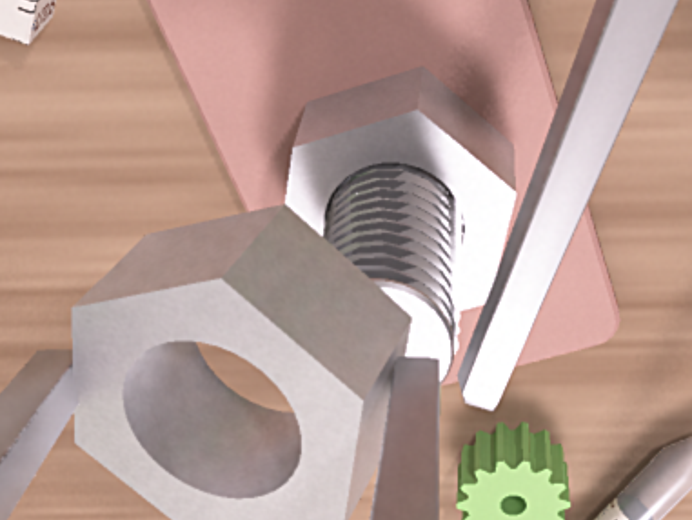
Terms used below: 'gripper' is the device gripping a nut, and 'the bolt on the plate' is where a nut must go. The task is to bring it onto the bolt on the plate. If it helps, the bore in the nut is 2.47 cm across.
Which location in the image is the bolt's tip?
[377, 349]
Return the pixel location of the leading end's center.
[273, 340]
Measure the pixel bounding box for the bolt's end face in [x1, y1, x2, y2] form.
[305, 286, 450, 408]
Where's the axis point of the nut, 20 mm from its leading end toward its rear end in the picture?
[212, 421]
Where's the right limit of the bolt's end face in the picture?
[448, 364]
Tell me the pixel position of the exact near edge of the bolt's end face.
[391, 288]
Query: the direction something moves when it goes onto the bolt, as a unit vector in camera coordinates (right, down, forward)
[0.00, -0.59, 0.81]
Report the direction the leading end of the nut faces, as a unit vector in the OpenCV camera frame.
[0.25, -0.57, 0.78]
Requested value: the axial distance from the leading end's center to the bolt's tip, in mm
8.9 mm
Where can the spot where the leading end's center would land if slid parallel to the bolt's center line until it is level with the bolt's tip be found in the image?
[281, 307]
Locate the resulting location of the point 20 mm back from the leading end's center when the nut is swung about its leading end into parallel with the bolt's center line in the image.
[251, 423]
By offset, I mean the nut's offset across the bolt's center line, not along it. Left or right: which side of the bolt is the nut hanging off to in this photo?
left
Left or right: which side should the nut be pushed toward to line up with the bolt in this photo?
right
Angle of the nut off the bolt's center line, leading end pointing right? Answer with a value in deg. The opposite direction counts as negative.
14
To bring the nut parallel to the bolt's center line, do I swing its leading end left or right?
left
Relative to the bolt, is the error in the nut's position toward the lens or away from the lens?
Toward the lens
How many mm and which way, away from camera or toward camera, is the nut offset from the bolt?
3.9 mm toward the camera.
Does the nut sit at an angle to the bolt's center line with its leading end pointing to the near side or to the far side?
near side
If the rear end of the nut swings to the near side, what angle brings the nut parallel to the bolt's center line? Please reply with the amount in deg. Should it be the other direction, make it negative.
4
